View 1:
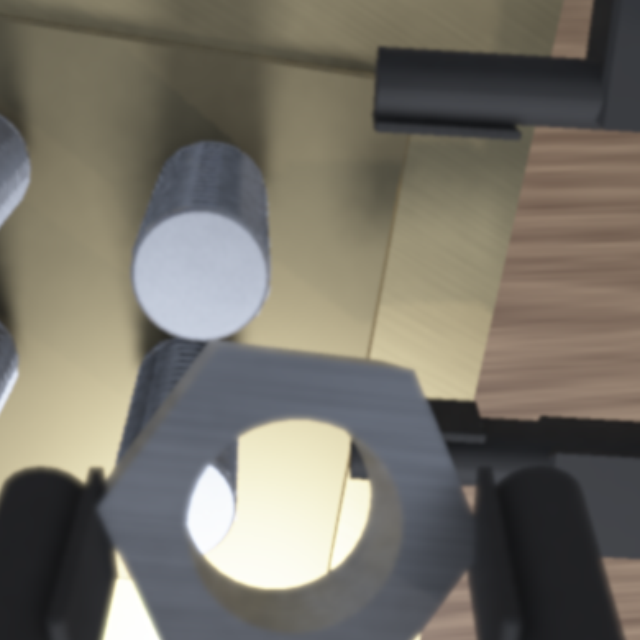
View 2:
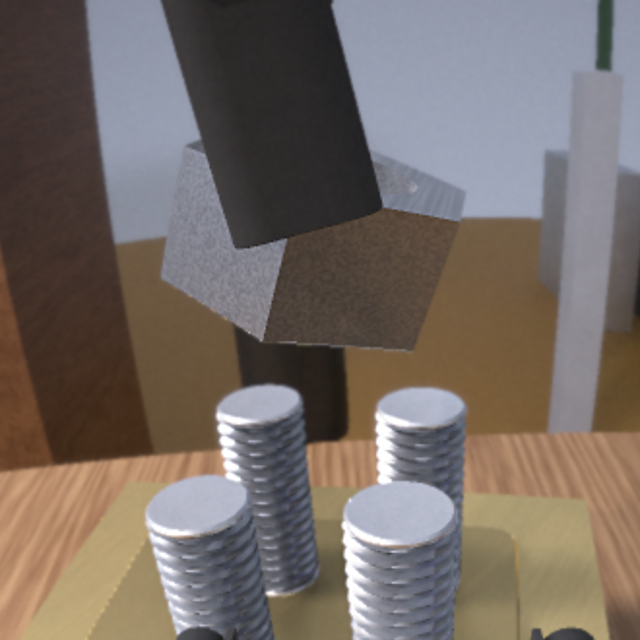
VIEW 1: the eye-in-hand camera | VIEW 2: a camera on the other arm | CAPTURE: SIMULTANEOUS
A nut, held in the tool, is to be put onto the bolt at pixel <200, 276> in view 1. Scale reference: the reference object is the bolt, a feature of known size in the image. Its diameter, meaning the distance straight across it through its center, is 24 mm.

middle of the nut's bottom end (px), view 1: [278, 496]
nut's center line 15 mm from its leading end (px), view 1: [291, 518]
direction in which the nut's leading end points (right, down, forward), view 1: [-0.15, -0.08, 0.99]
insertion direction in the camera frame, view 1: [-0.06, -0.39, 0.92]
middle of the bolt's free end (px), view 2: [400, 508]
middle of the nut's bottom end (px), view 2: [302, 288]
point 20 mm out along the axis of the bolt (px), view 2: [398, 420]
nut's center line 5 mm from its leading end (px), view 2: [309, 259]
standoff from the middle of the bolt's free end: 49.7 mm
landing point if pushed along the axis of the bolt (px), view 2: [324, 546]
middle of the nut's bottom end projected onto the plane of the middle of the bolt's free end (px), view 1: [272, 359]
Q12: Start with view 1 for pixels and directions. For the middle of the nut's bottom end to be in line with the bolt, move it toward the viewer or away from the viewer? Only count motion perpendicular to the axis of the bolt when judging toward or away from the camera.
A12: toward
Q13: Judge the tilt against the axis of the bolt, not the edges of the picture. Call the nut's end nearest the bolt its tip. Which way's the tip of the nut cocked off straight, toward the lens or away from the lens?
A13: Away
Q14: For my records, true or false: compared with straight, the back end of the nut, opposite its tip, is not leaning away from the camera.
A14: True
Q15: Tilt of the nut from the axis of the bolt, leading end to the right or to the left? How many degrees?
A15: 4° left
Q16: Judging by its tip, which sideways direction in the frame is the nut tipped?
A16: Left
